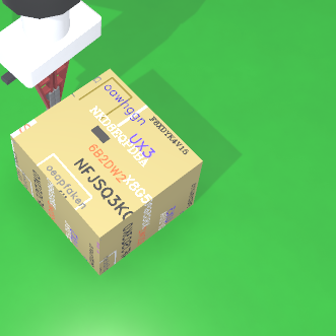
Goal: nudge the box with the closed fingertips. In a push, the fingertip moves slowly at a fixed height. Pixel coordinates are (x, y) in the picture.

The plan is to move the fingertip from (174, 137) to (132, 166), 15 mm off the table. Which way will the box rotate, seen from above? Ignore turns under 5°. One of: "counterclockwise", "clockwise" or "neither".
neither

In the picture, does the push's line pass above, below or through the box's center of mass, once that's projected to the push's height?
Through it

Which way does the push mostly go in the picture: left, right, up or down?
left
